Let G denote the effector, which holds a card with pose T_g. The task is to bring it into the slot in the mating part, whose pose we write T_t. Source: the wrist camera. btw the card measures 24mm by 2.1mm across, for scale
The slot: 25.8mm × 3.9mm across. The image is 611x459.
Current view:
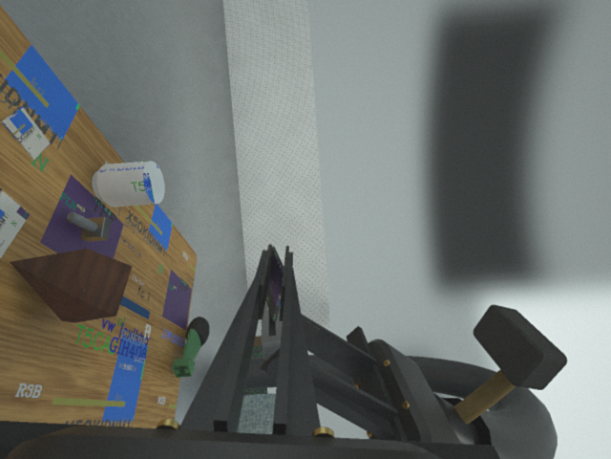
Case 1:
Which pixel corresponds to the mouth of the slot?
(271, 319)
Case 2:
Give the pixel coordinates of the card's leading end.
(269, 306)
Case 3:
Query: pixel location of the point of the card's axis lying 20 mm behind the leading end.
(274, 277)
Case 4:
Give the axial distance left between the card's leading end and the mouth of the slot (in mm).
11.5
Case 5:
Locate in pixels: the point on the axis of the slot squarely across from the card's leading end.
(269, 303)
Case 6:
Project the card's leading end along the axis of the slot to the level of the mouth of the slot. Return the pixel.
(271, 321)
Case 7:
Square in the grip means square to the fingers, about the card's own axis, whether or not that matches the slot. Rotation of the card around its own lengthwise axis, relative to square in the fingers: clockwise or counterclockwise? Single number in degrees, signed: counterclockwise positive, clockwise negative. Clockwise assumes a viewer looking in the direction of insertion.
19
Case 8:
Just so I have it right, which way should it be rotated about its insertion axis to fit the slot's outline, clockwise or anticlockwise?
Clockwise
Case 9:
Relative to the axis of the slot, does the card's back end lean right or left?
right
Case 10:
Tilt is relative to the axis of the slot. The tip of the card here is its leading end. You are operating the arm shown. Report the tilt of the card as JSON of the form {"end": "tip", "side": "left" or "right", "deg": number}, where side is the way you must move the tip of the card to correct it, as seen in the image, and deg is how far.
{"end": "tip", "side": "right", "deg": 14}
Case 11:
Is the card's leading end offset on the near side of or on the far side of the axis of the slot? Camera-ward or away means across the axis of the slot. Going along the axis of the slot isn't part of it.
near side
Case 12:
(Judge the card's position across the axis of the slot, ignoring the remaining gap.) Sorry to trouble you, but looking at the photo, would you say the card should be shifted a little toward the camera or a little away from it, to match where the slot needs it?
away
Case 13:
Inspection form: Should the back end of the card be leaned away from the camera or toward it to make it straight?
The back end should be leaned 4° away from the camera.
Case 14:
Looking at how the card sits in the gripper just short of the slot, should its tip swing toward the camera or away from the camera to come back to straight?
Its tip should swing 4° toward the camera.
